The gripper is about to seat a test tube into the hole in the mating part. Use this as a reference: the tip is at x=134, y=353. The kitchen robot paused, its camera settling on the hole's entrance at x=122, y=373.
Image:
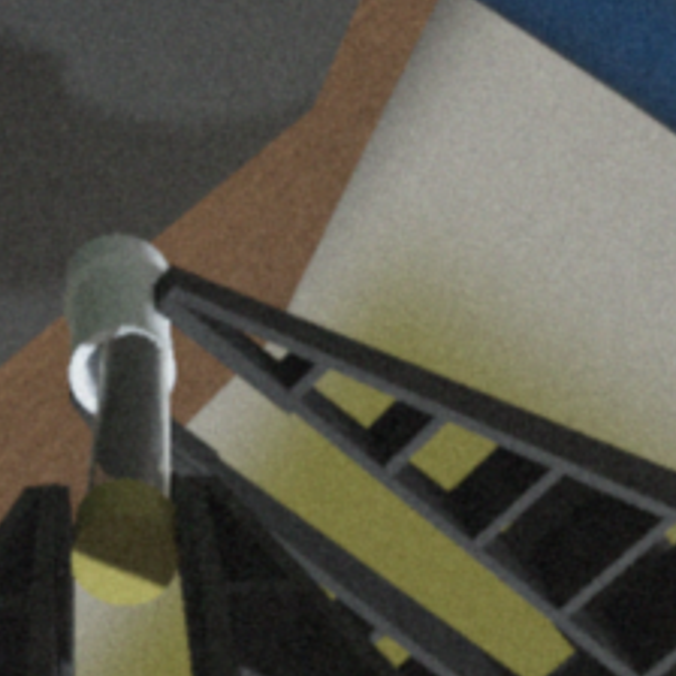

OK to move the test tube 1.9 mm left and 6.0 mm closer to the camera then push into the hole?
No. That move goes the wrong way. Tilt the test tube's tail end 3° right, pivoting on its tip. Move the test tube 1.9 mm left and 6.0 mm farther from the camera. Then slide it straight in.
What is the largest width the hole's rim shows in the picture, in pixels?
79
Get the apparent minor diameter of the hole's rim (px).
71
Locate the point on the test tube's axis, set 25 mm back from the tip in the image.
x=130, y=436
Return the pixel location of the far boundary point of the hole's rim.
x=124, y=409
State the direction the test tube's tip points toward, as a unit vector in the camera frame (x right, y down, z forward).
[0.03, -0.42, 0.91]
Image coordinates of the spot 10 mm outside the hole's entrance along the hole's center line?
x=124, y=404
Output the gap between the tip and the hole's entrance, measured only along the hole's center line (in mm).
6.3
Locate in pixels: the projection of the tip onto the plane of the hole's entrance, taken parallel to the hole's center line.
x=133, y=335
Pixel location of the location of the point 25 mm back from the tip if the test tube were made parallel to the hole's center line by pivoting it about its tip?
x=141, y=436
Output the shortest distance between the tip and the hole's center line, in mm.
6.3
